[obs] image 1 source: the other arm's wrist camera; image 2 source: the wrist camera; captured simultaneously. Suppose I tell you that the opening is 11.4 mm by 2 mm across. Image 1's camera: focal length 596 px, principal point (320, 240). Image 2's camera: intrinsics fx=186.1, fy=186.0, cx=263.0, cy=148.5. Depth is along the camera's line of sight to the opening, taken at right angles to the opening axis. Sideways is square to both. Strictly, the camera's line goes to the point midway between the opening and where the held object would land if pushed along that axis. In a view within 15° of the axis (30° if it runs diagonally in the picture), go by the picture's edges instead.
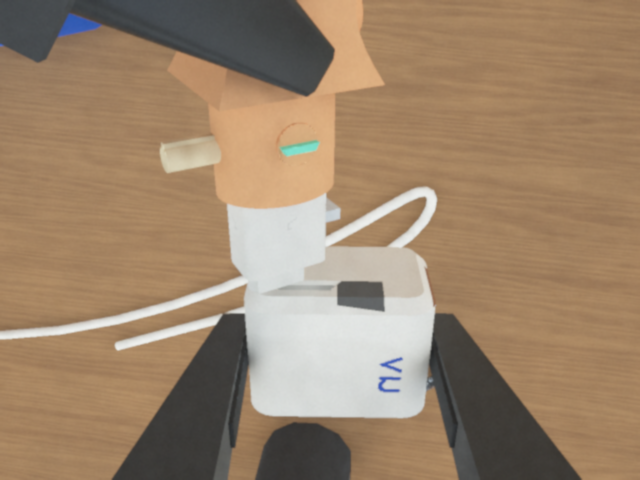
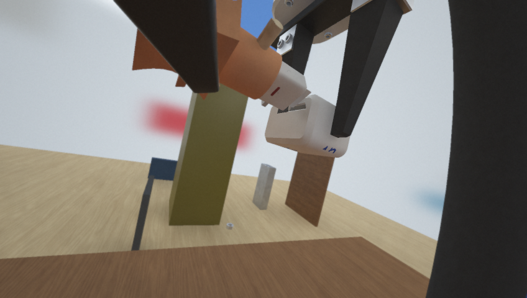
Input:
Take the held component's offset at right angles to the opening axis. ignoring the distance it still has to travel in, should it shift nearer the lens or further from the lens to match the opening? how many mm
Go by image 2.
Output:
further from the lens, 2.8 mm
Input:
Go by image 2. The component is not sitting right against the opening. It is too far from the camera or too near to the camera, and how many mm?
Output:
Too near to the camera, by 2.8 mm.
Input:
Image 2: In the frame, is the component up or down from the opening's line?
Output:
It's up from the line in the frame.
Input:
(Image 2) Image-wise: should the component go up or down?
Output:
Down
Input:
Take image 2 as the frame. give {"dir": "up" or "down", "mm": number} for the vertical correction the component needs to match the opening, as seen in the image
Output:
{"dir": "down", "mm": 4.1}
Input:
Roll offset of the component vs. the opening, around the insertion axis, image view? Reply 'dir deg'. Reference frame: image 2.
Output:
ccw 30
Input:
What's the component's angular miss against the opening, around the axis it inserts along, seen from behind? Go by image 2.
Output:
30 degrees counterclockwise
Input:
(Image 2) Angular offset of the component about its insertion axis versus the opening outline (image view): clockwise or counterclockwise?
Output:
counterclockwise
